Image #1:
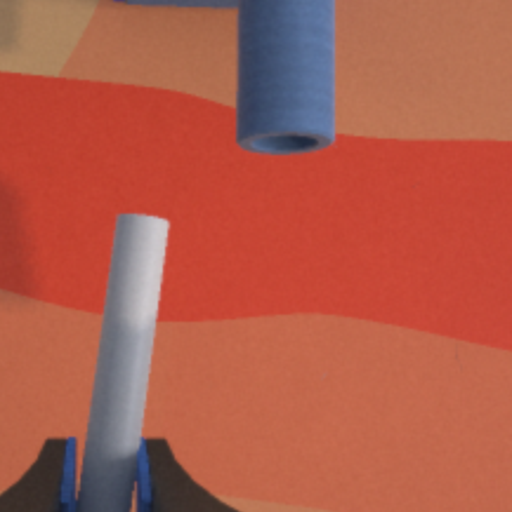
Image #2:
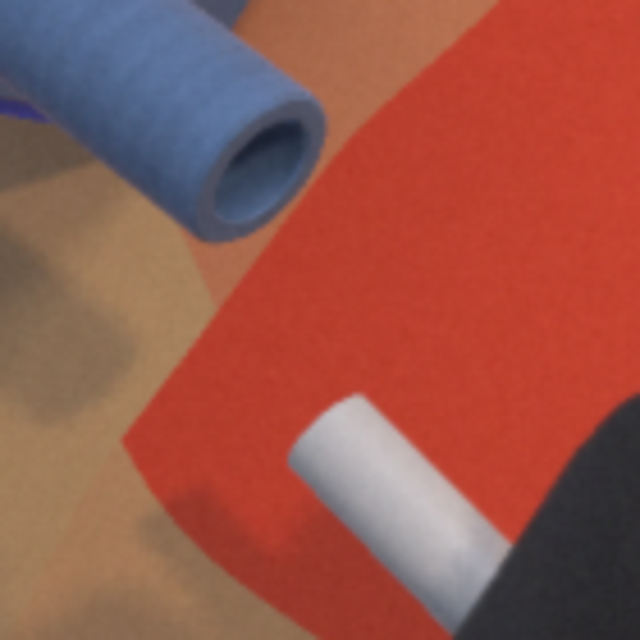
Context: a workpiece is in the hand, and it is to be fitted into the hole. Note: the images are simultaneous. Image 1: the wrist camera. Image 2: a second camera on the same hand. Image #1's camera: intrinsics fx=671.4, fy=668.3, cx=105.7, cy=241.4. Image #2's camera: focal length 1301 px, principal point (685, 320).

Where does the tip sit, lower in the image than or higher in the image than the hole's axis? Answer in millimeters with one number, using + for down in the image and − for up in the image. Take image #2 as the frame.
11
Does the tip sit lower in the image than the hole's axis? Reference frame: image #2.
yes
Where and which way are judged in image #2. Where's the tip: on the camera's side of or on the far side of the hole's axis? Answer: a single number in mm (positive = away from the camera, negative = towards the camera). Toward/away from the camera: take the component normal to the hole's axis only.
19
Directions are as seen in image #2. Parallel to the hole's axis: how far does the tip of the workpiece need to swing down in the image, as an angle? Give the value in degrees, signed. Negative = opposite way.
6
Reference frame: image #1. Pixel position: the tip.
(142, 219)
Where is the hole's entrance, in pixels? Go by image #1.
(284, 144)
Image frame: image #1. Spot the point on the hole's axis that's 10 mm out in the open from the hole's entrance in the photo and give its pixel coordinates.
(283, 220)
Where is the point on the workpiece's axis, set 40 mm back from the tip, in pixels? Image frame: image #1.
(105, 495)
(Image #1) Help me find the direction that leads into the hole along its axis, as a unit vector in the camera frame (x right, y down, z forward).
[0.04, -0.99, 0.11]
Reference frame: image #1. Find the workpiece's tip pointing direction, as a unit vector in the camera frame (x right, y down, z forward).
[0.14, -0.98, 0.12]
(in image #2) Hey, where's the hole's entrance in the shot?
(263, 172)
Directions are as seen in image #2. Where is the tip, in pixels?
(327, 431)
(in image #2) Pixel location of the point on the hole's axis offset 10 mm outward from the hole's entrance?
(375, 260)
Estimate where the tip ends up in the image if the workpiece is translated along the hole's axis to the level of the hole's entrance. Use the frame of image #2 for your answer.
(249, 367)
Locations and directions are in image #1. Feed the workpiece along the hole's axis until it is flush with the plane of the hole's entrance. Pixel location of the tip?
(144, 164)
